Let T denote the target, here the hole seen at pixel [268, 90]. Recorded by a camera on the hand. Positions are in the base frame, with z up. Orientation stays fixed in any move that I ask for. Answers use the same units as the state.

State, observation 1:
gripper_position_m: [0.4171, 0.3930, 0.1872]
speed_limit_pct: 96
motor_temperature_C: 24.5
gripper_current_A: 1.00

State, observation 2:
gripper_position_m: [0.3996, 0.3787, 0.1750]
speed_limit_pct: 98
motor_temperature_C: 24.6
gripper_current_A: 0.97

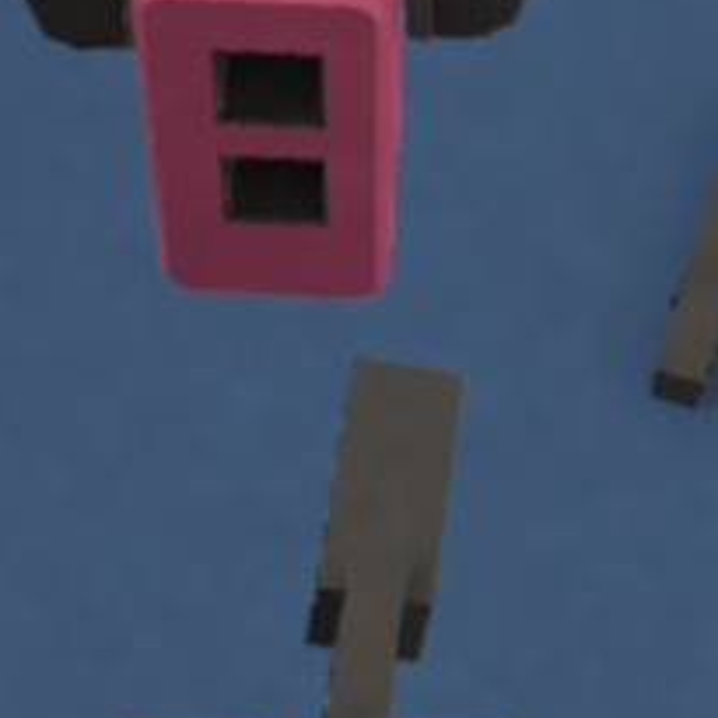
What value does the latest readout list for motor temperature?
24.6 C
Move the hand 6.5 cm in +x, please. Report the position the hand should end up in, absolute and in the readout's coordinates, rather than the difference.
[0.4646, 0.3787, 0.1750]
